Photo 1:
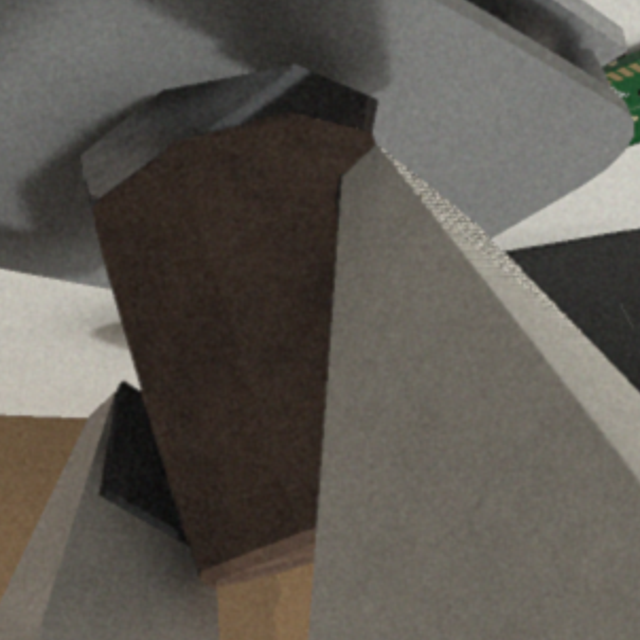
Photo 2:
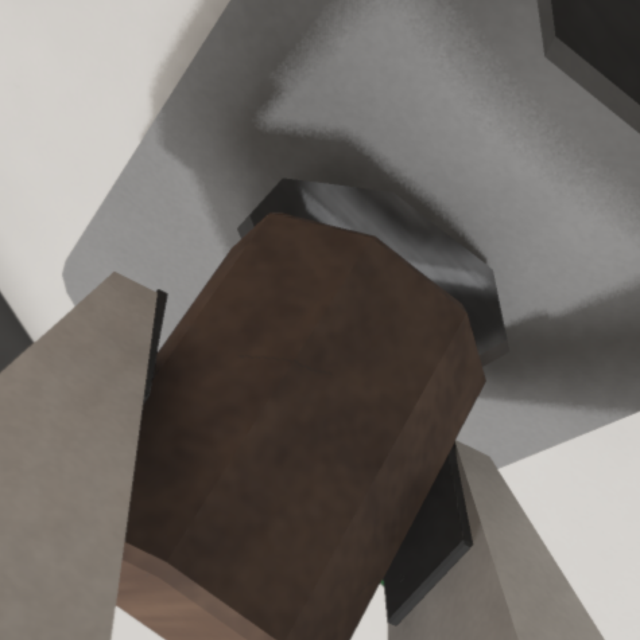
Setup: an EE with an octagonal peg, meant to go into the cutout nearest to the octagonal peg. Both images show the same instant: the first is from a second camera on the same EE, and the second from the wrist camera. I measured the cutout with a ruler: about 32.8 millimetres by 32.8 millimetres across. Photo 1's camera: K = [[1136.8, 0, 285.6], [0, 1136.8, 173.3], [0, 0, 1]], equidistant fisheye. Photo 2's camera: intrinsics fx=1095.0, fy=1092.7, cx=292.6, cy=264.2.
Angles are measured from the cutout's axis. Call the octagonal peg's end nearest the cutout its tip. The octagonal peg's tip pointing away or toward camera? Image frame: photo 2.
toward
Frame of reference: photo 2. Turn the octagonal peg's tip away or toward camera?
away
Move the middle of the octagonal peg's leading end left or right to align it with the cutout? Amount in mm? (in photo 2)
0.0 mm
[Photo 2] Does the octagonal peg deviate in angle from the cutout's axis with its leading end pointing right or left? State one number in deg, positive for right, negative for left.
+1.7
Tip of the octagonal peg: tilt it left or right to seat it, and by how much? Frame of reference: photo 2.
Left by 1.7°
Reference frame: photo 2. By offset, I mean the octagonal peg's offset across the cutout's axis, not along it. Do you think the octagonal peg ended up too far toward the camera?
Yes
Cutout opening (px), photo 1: (231, 159)
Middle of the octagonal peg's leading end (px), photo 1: (229, 185)
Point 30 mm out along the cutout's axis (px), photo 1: (296, 413)
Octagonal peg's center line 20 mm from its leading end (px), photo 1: (287, 354)
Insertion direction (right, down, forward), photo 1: [-0.24, -0.85, 0.47]
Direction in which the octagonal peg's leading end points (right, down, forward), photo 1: [-0.31, -0.87, 0.38]
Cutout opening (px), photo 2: (369, 288)
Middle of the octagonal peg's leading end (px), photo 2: (360, 305)
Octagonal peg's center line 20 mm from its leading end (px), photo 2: (272, 446)
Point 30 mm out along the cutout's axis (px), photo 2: (250, 497)
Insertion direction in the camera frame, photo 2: [0.45, -0.70, 0.56]
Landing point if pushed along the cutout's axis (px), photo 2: (372, 283)
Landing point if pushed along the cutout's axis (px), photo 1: (222, 158)
